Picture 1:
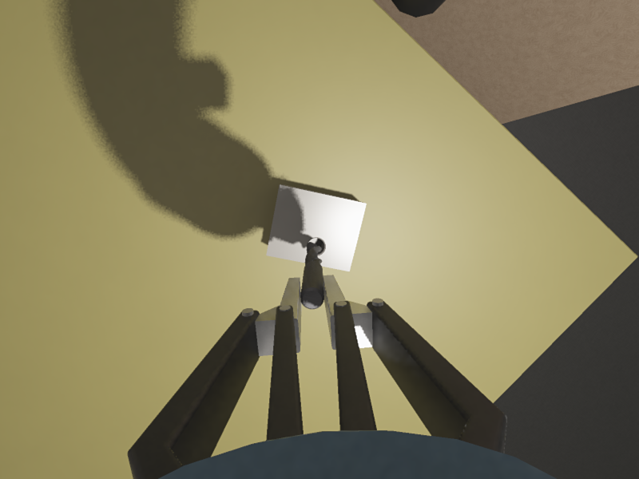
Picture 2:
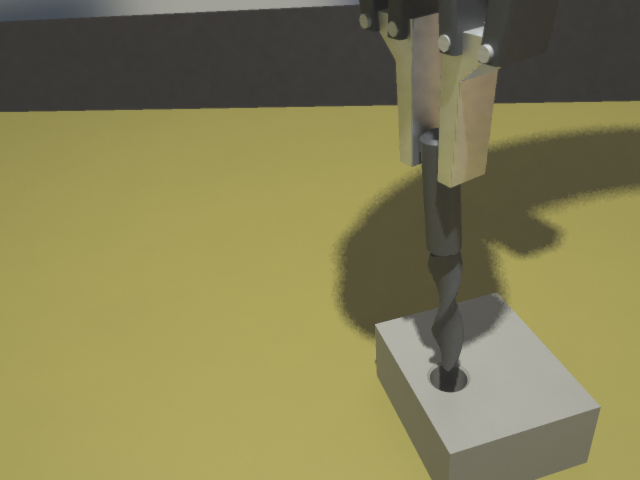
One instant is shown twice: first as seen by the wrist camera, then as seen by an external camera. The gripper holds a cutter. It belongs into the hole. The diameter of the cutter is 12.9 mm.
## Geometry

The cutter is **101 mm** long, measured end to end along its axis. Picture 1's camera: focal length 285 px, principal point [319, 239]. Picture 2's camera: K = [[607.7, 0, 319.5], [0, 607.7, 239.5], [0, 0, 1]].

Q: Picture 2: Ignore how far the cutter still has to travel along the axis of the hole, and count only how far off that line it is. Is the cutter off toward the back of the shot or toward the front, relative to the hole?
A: Toward the back

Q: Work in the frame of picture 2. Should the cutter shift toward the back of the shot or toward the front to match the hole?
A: Toward the front

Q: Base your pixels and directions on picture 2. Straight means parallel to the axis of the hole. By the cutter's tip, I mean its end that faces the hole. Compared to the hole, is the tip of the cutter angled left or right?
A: Right.

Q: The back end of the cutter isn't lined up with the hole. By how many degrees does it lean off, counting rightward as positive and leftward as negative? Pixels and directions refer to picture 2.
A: -4°
